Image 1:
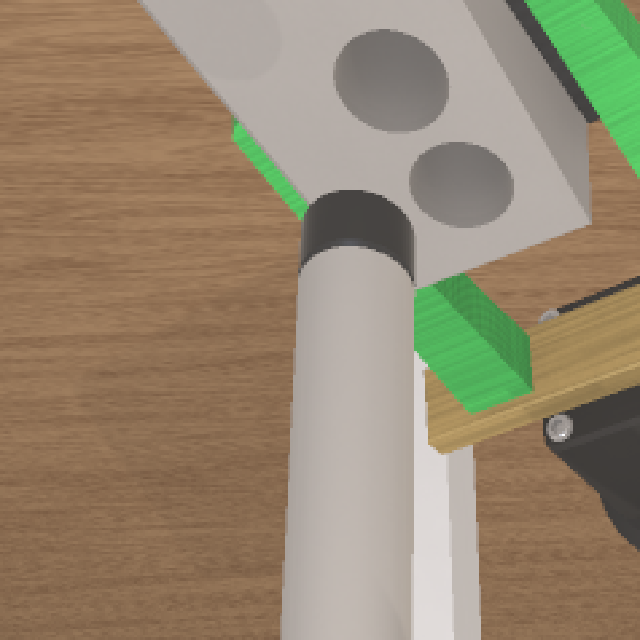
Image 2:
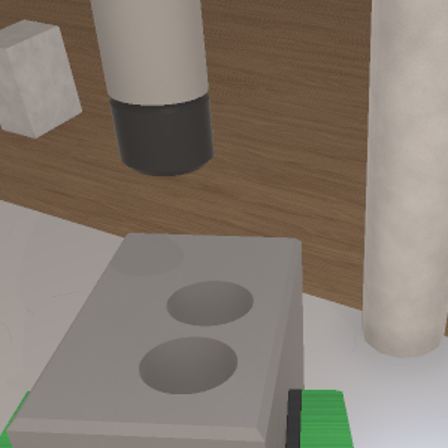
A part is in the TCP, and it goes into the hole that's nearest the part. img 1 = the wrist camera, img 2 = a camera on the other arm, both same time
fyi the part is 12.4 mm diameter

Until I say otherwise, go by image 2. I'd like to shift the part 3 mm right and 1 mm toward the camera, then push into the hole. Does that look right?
Yes. It's already straight, so go ahead.
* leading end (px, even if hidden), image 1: [358, 228]
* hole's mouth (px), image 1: [392, 83]
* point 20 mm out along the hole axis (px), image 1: [387, 210]
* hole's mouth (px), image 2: [210, 302]
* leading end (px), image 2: [168, 161]
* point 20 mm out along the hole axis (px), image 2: [194, 172]
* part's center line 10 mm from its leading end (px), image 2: [157, 80]
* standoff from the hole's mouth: 21 mm
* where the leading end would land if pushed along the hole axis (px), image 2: [188, 300]
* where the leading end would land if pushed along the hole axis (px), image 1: [365, 92]
